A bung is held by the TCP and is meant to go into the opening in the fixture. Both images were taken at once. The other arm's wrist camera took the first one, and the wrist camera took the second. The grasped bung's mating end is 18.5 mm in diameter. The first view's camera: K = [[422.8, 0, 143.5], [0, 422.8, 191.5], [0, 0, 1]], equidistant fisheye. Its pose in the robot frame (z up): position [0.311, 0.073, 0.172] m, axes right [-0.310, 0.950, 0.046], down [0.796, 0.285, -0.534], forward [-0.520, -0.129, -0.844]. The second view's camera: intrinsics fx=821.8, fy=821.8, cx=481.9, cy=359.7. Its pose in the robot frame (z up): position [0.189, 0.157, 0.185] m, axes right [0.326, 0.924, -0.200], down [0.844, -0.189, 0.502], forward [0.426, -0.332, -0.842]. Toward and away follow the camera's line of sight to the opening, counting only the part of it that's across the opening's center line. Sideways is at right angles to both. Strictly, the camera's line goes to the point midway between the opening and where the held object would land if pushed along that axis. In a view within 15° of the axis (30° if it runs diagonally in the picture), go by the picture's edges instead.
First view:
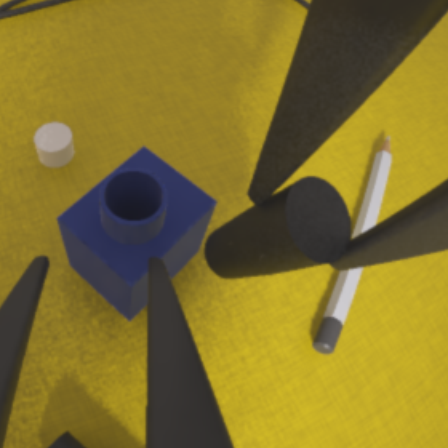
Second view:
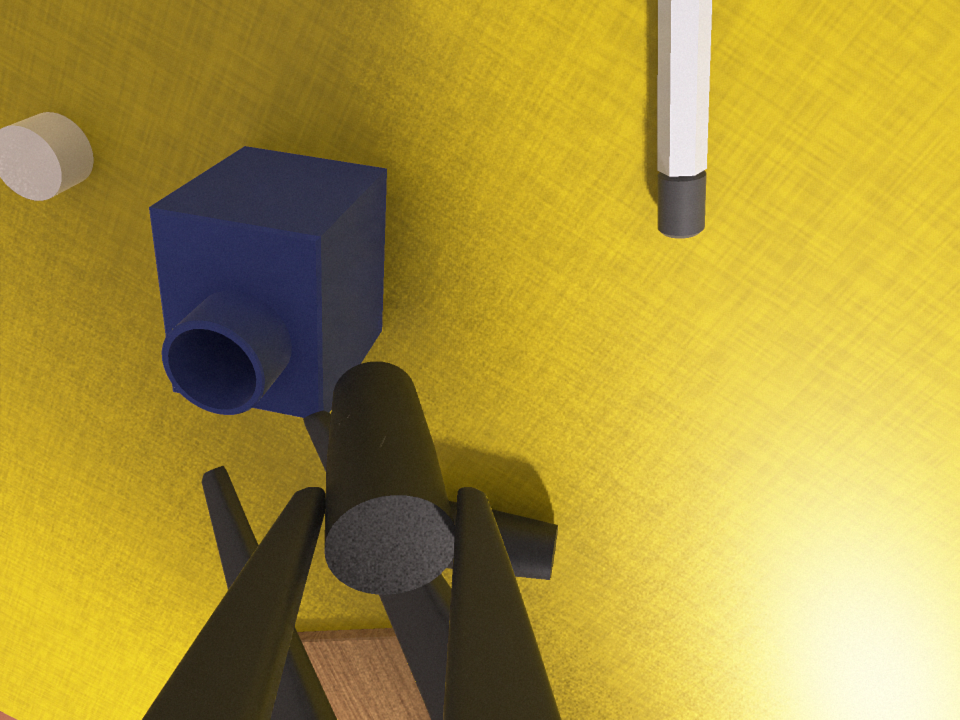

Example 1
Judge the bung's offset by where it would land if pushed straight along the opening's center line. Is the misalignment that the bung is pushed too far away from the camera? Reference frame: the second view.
No
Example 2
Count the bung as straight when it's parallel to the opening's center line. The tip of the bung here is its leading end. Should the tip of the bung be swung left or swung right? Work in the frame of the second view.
It should be swung right.
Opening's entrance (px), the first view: (133, 195)
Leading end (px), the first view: (227, 252)
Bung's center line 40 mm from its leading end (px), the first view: (319, 219)
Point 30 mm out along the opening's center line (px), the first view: (136, 134)
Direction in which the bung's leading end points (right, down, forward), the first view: [-0.33, 0.30, 0.90]
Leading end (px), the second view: (374, 396)
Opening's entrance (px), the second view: (212, 370)
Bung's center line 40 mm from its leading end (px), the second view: (391, 544)
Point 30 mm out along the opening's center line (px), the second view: (127, 461)
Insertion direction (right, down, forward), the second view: [0.20, -0.50, 0.84]
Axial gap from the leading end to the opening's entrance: 3.0 mm
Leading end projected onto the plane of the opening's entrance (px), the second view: (379, 388)
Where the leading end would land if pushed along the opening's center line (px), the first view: (225, 257)
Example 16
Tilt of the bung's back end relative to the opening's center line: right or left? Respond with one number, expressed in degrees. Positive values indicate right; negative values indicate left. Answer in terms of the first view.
20
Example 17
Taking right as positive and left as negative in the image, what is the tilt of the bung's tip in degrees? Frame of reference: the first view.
-20°
